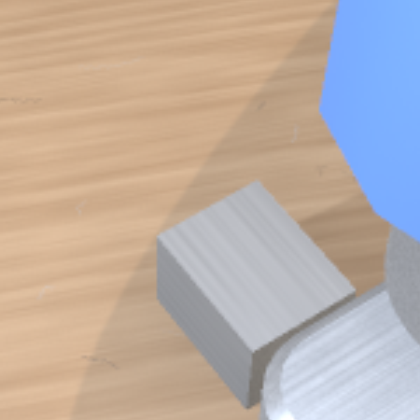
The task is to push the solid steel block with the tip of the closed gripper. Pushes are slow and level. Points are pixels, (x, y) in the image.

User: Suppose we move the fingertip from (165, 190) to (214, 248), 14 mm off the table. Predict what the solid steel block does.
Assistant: It slides along with almost no turn.
